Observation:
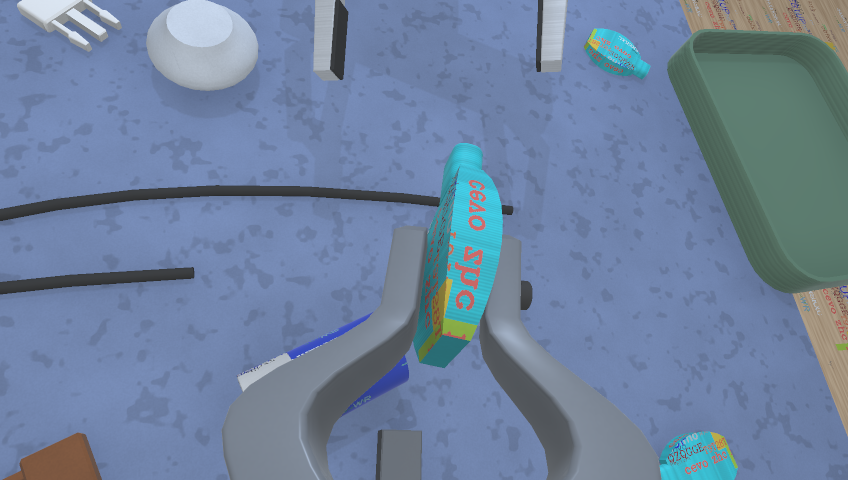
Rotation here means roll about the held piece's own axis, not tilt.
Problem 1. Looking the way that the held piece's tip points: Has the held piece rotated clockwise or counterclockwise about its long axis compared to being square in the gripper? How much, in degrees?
Clockwise, 15.3°
